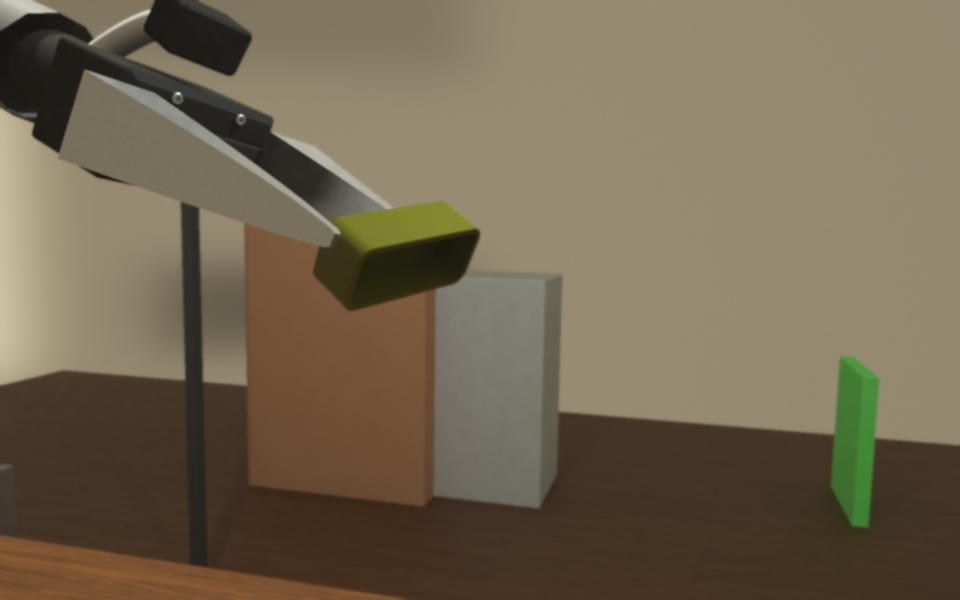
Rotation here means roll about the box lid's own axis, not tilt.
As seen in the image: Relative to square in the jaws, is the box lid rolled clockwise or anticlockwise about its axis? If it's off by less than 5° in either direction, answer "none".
anticlockwise

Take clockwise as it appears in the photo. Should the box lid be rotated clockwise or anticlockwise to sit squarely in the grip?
clockwise

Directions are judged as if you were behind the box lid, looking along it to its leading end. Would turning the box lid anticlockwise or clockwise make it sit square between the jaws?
anticlockwise
